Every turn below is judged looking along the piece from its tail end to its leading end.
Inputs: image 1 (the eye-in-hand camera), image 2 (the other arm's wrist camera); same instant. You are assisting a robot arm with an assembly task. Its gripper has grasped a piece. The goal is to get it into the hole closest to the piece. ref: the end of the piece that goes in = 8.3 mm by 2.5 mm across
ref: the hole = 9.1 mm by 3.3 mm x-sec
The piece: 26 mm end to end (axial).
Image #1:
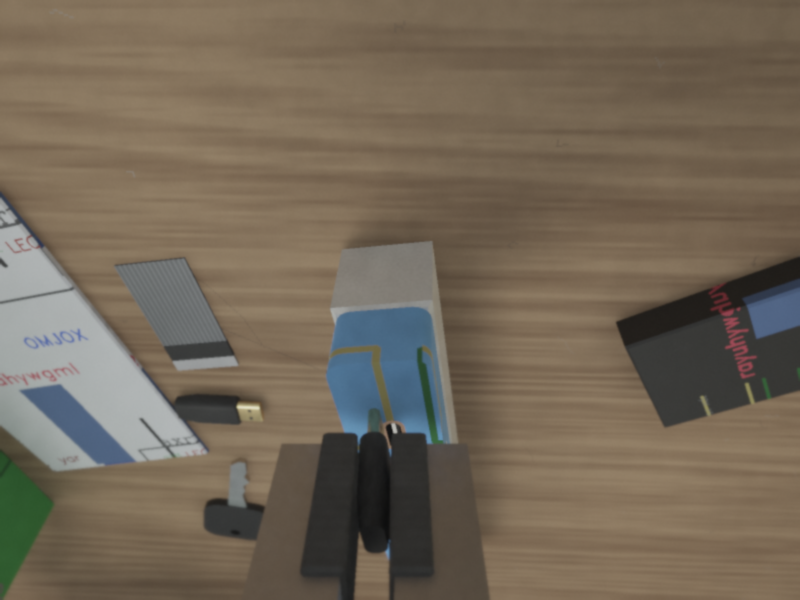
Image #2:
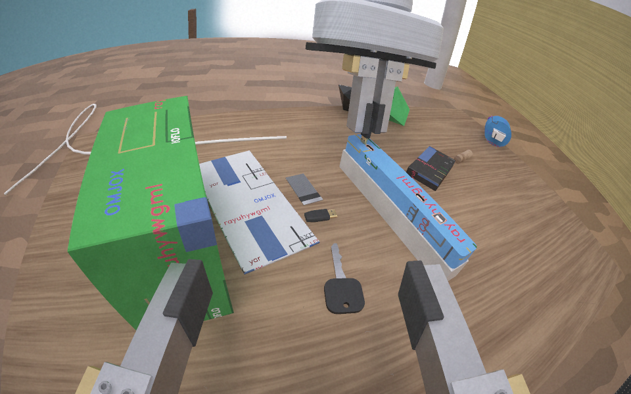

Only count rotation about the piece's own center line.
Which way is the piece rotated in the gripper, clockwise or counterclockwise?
counterclockwise
